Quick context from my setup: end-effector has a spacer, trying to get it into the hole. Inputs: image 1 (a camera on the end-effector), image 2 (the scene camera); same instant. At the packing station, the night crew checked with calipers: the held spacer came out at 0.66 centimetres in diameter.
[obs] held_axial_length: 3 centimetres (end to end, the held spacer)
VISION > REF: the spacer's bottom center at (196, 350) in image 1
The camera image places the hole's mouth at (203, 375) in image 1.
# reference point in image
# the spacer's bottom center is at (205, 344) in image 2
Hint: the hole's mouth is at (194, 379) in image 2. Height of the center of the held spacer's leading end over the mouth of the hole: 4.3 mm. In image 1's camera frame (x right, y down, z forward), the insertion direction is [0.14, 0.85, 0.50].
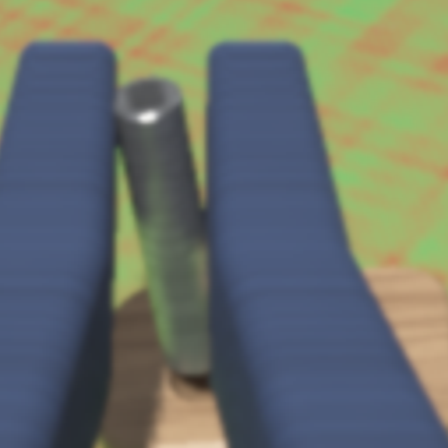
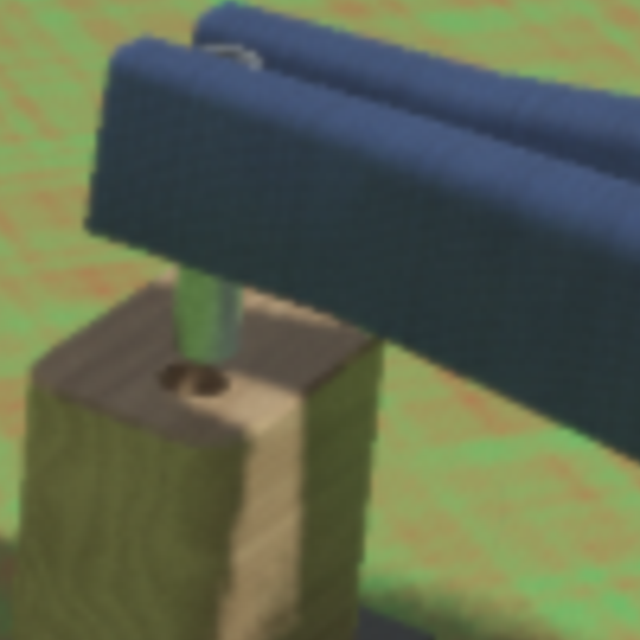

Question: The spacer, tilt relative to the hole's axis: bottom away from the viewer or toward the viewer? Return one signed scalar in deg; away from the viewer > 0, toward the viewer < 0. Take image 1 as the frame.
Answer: 0
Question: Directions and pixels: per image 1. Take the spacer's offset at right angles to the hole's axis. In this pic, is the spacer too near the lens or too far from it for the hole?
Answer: Too near
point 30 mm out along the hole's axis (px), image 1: (158, 132)
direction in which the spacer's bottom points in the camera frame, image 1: [0.16, 0.85, 0.50]
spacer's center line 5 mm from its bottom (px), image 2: (209, 299)
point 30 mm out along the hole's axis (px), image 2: (218, 101)
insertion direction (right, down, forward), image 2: [-0.06, 0.92, 0.40]
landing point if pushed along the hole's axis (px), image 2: (202, 383)
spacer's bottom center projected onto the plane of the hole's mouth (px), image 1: (202, 382)
